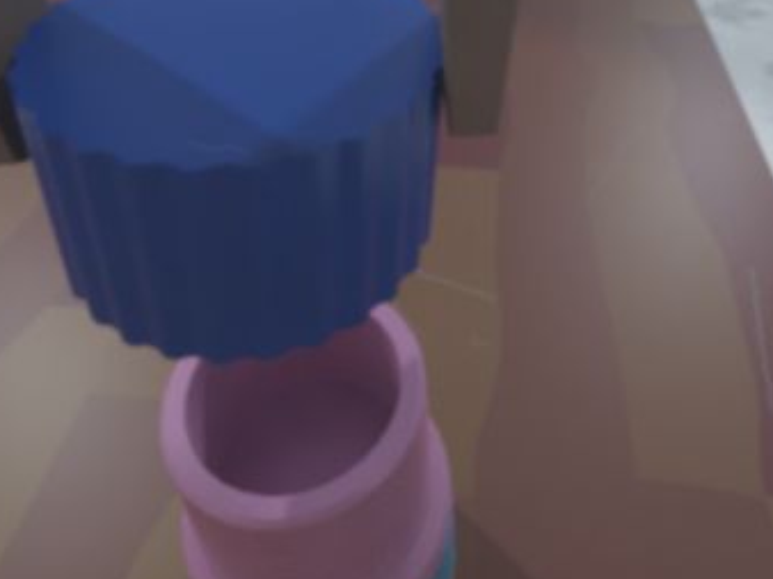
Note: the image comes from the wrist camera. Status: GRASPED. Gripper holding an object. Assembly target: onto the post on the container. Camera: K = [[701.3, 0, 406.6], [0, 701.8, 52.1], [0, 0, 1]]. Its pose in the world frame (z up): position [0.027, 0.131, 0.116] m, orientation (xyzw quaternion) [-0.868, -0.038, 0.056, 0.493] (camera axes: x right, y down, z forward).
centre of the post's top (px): [294, 382]
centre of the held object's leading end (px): [255, 205]
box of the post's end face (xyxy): [164, 283, 419, 519]
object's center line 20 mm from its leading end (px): [241, 41]
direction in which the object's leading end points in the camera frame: [-0.05, 0.85, 0.52]
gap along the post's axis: 23.9 mm
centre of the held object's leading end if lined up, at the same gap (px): [260, 233]
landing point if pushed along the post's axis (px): [289, 351]
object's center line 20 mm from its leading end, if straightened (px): [218, 39]

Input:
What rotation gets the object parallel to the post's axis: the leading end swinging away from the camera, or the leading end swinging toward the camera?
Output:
toward

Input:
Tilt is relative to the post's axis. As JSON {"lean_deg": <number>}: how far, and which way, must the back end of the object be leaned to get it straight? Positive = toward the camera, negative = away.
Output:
{"lean_deg": -3}

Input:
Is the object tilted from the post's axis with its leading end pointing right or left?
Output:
left

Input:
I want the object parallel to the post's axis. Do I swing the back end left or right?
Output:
left

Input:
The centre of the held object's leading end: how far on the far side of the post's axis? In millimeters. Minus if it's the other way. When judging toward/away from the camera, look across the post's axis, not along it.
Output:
4.3

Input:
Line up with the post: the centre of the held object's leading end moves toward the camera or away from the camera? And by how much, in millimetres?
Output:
toward, 4.3 mm

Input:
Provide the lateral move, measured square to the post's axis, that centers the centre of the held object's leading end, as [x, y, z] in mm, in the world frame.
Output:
[1.7, -4.0, 0.0]

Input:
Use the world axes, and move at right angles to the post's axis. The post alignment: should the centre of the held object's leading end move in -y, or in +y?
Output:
-y

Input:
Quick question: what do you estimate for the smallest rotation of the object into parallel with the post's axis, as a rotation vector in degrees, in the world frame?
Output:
[0, -6, 0]

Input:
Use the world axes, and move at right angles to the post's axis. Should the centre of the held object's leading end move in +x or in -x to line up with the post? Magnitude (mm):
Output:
+x, 1.7 mm
